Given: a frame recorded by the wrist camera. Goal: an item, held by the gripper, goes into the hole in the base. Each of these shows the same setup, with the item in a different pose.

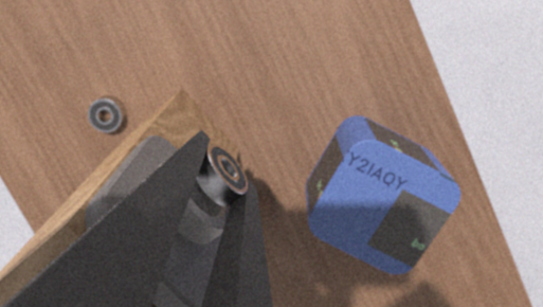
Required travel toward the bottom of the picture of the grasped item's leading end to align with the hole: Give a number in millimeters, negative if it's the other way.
0.0
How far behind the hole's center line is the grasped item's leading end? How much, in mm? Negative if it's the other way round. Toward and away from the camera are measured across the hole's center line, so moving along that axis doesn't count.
0.0
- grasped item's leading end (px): [212, 180]
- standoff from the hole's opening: 4.1 mm

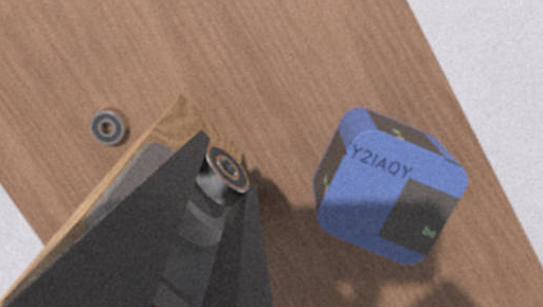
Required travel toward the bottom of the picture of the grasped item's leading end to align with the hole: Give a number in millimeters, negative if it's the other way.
0.1
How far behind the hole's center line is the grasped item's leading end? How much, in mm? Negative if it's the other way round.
0.1
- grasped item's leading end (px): [213, 180]
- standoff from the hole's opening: 4.5 mm

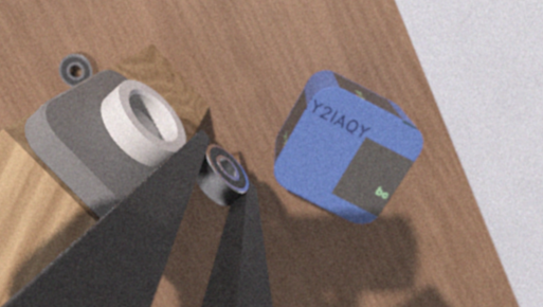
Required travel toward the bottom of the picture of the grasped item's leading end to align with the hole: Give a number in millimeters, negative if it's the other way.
-28.8
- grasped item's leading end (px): [213, 180]
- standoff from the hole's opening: 1.8 mm

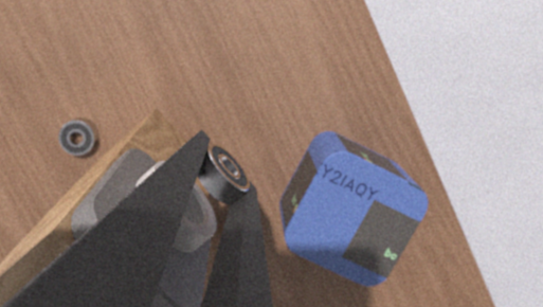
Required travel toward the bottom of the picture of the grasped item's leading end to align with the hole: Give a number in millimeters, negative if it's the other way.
-1.7
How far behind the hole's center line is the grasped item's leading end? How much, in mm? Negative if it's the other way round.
-1.7
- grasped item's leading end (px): [214, 179]
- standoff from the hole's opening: 11.4 mm
